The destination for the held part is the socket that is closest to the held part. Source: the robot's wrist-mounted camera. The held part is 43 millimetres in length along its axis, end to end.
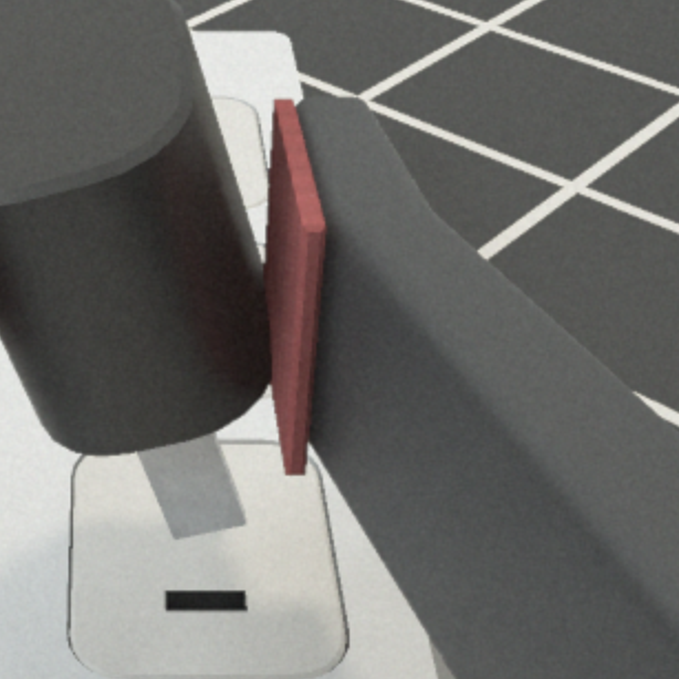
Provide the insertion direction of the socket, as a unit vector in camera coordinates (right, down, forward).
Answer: [0.00, 0.84, 0.54]
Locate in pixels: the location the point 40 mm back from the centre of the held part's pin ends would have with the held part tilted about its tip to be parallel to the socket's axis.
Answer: (224, 60)
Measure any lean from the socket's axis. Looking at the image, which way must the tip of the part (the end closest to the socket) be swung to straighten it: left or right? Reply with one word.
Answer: left
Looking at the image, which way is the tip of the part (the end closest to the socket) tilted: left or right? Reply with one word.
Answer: right
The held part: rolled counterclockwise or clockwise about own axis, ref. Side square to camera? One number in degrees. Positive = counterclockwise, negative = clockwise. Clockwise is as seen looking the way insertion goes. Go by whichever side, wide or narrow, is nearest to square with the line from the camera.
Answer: -12
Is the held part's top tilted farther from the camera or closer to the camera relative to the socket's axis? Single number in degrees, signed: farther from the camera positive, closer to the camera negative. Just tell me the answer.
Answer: -8
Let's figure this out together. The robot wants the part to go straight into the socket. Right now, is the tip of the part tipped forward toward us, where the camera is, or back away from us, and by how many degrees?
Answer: Back away from us, 8 degrees.
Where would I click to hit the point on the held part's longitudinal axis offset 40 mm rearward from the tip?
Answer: (65, 110)
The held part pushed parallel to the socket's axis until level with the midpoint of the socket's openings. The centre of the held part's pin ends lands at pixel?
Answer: (201, 561)
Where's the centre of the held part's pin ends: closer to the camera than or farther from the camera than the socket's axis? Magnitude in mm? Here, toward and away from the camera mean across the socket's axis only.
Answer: closer, 2 mm
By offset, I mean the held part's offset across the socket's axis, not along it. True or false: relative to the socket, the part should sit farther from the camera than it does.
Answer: True
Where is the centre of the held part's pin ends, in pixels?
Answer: (205, 471)
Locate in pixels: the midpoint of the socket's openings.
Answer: (202, 548)
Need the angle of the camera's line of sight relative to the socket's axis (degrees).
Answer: 45 degrees
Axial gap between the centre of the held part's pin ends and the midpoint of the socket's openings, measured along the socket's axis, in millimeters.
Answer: 11 mm
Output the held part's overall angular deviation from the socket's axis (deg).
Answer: 18 degrees
